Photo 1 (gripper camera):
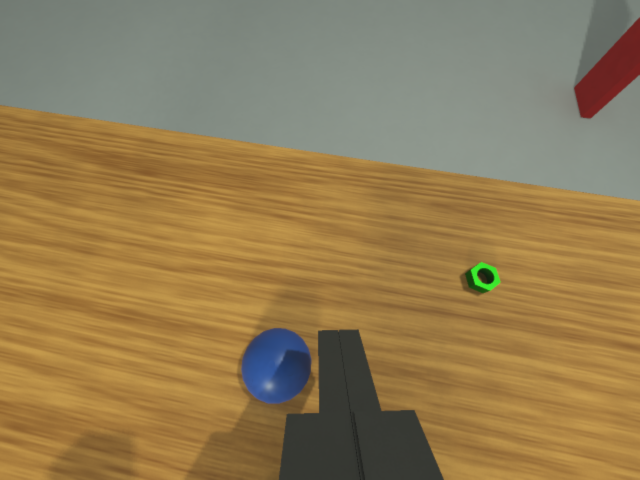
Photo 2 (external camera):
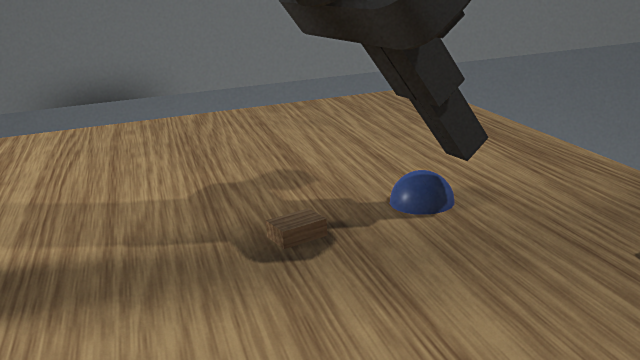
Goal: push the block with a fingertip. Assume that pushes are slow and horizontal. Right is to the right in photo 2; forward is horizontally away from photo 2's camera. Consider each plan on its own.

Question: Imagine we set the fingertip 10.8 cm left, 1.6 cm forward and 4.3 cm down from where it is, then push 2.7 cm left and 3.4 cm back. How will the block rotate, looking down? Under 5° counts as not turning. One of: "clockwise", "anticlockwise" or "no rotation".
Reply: anticlockwise

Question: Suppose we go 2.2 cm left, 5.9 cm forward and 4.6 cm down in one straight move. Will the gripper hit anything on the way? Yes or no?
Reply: Yes
